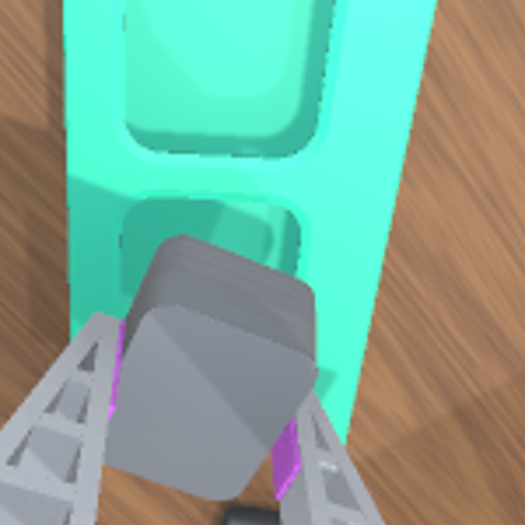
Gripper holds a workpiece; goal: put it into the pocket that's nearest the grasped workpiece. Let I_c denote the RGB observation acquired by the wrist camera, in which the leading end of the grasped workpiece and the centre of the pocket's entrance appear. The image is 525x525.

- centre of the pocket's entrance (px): (206, 301)
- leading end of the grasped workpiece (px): (204, 337)
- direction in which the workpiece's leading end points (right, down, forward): [0.10, -0.64, 0.76]
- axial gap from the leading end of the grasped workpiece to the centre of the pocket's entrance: 10.9 mm
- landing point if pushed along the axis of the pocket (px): (204, 307)
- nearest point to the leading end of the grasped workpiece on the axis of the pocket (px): (206, 330)
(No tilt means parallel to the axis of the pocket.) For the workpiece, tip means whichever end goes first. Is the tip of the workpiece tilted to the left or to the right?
The tip is tilted to the right.
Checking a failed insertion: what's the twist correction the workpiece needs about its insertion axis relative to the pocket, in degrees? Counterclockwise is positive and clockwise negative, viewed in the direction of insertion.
19°
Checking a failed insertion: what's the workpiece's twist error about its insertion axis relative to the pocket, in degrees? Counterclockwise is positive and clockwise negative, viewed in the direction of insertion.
-19°
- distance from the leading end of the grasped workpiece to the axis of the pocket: 1.6 mm
